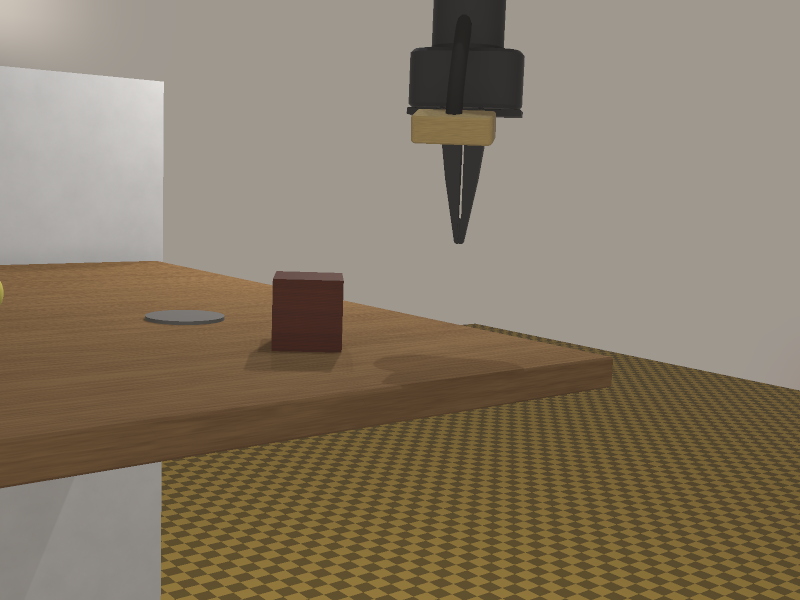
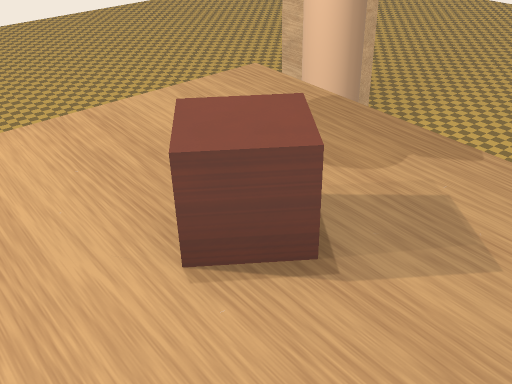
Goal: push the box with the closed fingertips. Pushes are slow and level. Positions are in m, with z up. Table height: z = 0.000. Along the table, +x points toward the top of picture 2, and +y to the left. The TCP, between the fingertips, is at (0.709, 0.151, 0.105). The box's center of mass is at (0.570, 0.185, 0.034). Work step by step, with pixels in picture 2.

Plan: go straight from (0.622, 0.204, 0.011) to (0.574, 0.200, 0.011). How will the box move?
Center of mass: (245, 176)
Path: (219, 166) to (220, 207)
Looking along the push, its line passes 0.014 m right of the center of mass.
Pushing on the right turns it counterclockwise.
Answer: It slides, and turns counterclockwise by about 30° (seen from above).
